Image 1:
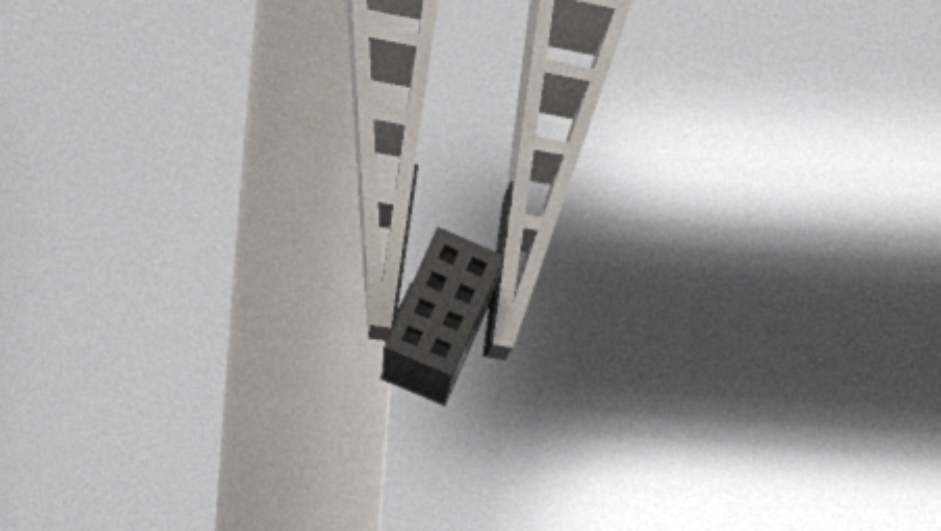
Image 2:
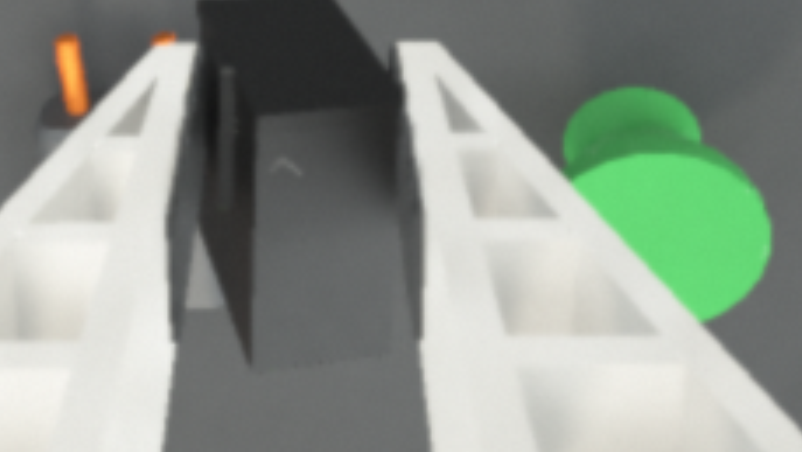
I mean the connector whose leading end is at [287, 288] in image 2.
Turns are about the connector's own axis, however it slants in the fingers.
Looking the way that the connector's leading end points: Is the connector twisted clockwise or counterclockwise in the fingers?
counterclockwise
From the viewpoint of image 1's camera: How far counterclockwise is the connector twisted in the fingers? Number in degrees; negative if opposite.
-15.2
